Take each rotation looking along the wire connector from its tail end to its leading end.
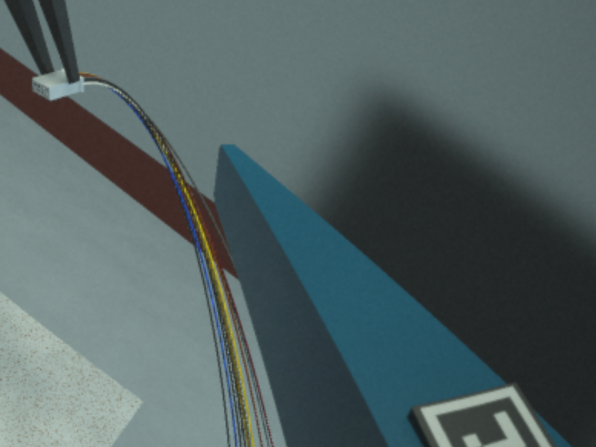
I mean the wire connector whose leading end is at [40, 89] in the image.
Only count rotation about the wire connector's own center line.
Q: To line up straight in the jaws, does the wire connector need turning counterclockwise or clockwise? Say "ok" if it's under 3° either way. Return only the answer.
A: clockwise
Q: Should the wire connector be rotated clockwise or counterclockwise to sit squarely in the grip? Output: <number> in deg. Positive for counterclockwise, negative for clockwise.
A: -29
